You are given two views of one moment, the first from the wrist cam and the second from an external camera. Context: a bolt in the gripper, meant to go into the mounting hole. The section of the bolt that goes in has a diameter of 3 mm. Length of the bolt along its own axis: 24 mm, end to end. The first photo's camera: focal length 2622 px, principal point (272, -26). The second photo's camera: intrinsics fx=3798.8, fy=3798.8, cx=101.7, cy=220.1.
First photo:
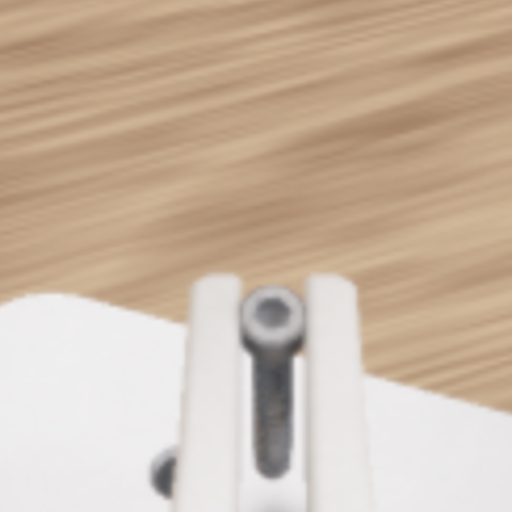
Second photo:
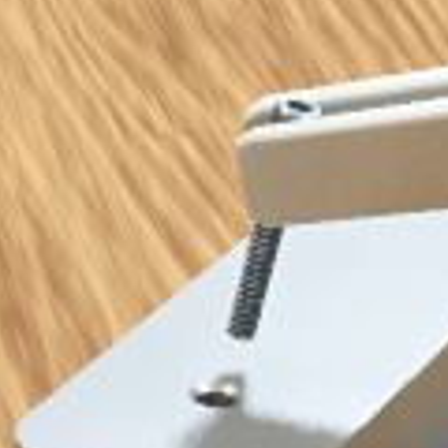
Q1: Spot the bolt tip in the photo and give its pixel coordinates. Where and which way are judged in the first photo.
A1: (272, 462)
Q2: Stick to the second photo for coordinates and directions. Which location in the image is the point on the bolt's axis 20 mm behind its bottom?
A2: (289, 145)
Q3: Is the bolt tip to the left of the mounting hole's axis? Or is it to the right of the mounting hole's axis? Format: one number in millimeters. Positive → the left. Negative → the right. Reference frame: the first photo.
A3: -6.8
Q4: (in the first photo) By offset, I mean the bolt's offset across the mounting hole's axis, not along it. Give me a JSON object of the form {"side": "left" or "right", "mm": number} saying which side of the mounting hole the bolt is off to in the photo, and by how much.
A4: {"side": "right", "mm": 6.8}
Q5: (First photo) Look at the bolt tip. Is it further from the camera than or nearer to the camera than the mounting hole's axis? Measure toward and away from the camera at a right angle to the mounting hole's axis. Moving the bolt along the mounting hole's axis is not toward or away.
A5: nearer
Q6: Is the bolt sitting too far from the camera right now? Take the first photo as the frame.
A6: No
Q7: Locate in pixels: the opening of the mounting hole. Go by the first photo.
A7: (181, 473)
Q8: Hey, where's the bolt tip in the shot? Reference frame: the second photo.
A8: (240, 334)
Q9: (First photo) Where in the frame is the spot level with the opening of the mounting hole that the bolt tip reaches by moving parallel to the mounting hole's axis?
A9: (272, 487)
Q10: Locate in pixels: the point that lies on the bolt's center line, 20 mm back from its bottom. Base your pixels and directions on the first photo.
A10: (272, 340)
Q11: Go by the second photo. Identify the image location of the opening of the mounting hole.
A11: (216, 395)
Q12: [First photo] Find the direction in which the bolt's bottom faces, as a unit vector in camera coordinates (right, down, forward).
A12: [0.00, 0.57, 0.82]
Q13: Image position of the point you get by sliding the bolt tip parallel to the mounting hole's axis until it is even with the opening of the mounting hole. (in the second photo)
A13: (238, 365)
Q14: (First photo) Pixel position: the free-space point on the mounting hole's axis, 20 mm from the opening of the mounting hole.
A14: (175, 312)
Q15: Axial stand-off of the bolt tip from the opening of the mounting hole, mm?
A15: 3.3 mm
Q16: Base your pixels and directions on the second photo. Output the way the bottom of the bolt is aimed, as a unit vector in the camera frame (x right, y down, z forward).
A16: [-0.21, 0.89, 0.41]
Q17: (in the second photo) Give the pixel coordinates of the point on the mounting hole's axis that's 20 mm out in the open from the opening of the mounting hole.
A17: (228, 198)
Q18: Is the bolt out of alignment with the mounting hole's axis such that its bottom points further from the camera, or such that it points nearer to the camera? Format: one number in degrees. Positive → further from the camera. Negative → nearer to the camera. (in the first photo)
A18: 9.8
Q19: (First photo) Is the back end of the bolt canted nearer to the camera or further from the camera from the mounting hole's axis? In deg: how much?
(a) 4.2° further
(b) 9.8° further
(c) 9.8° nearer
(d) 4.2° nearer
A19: c
